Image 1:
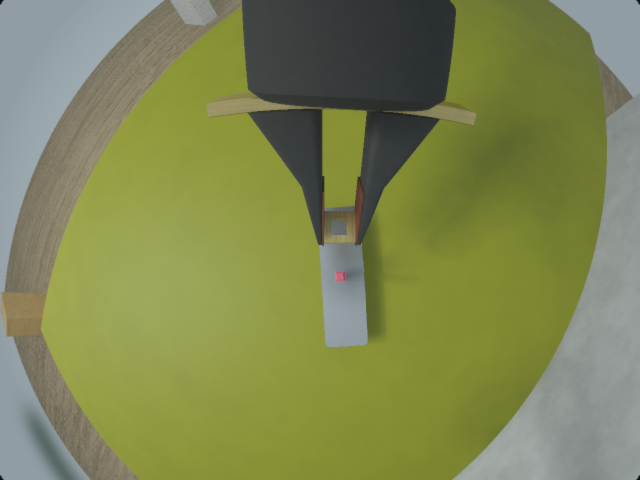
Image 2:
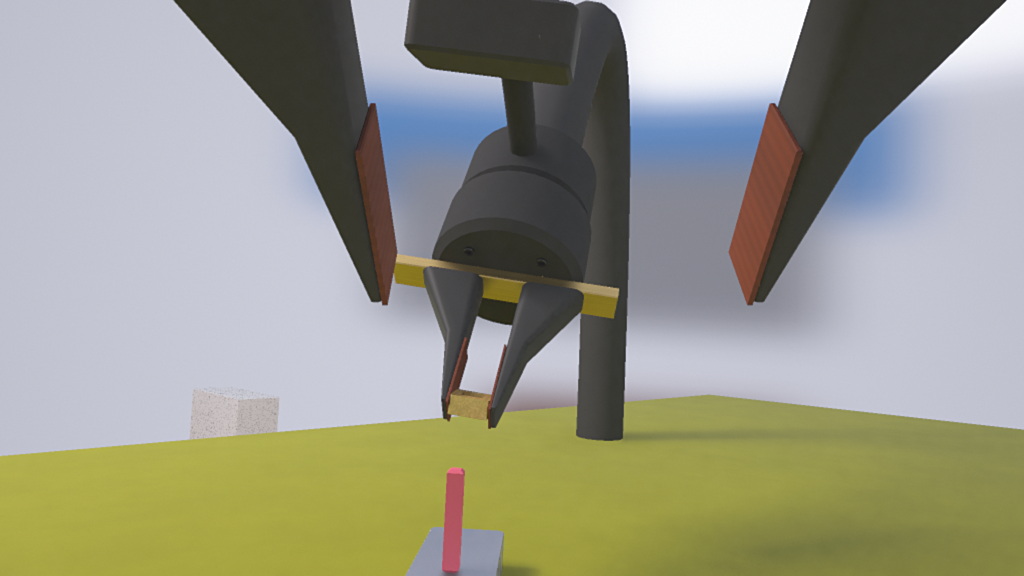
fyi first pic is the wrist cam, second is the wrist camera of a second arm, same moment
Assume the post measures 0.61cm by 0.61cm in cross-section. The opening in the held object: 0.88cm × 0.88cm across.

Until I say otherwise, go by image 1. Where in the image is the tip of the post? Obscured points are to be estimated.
(340, 276)

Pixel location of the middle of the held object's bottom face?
(338, 228)

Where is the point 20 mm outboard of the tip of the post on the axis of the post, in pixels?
(338, 276)

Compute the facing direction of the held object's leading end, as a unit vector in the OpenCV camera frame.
[0.01, 0.09, 1.00]

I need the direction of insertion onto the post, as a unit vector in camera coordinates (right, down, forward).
[0.12, 0.14, 0.98]

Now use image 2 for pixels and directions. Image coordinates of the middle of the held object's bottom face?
(470, 413)

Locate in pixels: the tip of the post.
(456, 468)

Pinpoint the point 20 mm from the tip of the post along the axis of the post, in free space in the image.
(458, 415)

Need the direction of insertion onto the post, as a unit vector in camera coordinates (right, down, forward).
[-0.05, 1.00, -0.05]

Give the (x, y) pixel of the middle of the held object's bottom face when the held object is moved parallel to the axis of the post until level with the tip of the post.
(468, 456)

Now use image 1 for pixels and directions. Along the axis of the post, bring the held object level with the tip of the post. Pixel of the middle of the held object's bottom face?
(339, 233)

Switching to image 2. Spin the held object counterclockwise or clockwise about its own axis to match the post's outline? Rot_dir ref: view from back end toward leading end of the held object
counterclockwise

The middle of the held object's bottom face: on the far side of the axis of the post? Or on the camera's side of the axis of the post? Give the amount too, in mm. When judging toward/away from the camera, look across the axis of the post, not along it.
far side, 26 mm

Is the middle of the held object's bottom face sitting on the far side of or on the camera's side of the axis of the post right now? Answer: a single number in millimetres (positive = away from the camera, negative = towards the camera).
26

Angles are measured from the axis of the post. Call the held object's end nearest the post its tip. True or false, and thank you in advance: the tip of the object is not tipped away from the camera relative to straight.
False

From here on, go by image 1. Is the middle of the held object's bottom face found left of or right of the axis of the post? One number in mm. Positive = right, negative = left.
0
